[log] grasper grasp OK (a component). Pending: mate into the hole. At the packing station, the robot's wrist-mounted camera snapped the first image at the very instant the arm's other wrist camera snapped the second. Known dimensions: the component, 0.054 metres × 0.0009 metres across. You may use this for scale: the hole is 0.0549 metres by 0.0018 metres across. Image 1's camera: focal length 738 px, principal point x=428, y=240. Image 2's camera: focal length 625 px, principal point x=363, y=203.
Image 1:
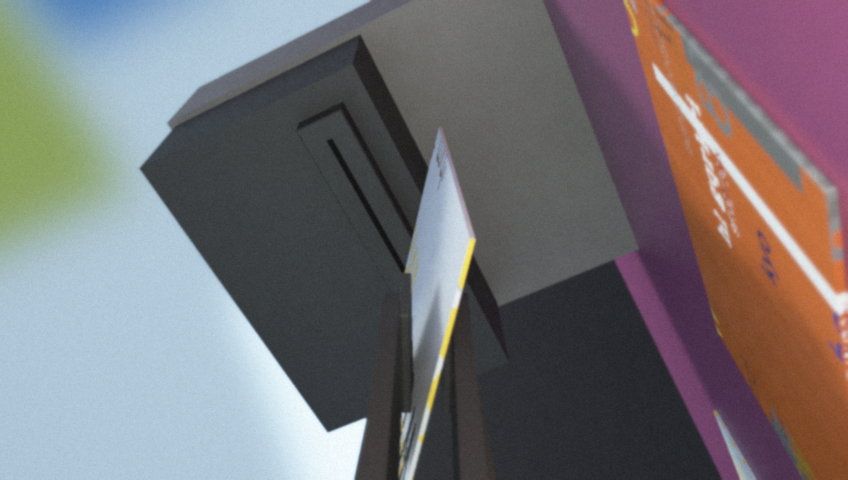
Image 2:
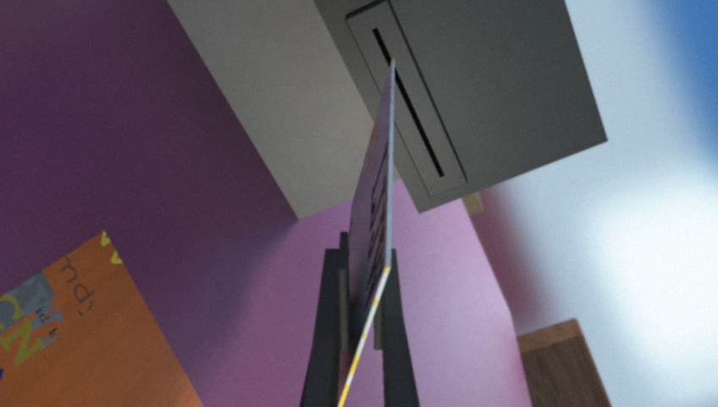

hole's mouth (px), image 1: x=375, y=220
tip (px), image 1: x=417, y=223
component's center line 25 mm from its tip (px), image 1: x=420, y=256
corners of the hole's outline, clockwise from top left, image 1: x=327, y=142, x=333, y=139, x=418, y=290, x=412, y=292
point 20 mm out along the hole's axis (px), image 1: x=372, y=253
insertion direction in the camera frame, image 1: [-0.03, -0.46, 0.89]
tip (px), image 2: x=371, y=138
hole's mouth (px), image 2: x=410, y=106
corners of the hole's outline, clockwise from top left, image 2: x=372, y=31, x=377, y=28, x=444, y=174, x=439, y=176
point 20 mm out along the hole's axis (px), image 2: x=412, y=131
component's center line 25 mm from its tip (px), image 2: x=367, y=185
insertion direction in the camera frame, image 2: [0.03, -0.49, 0.87]
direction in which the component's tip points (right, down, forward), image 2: [0.05, -0.60, 0.80]
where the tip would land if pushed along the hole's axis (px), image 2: x=372, y=122
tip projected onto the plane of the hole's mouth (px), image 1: x=417, y=202

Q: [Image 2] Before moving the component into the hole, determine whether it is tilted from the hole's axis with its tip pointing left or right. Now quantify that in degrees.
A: 1° right

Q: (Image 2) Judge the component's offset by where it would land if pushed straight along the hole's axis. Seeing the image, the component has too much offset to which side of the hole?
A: The left

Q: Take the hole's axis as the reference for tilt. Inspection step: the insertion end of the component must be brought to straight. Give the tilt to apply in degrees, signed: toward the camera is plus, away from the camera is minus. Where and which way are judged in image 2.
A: -7°

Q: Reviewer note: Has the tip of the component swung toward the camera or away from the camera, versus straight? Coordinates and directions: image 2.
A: The tip has swung 7° toward the camera.

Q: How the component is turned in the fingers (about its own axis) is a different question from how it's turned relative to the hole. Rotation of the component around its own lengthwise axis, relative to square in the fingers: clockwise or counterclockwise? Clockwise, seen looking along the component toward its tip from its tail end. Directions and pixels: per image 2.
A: clockwise

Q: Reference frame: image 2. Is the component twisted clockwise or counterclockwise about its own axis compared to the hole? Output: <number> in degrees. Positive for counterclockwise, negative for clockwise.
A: -38

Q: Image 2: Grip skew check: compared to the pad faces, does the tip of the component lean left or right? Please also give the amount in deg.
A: 3° right

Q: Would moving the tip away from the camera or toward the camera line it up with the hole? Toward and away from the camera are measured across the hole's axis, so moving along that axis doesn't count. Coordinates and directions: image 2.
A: toward

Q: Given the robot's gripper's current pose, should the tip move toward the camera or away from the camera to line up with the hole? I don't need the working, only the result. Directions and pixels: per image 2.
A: toward

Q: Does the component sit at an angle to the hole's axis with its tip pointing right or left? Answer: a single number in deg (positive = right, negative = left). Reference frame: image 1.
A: -1

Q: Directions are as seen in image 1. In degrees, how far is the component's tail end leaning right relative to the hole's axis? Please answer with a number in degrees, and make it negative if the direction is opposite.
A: +1
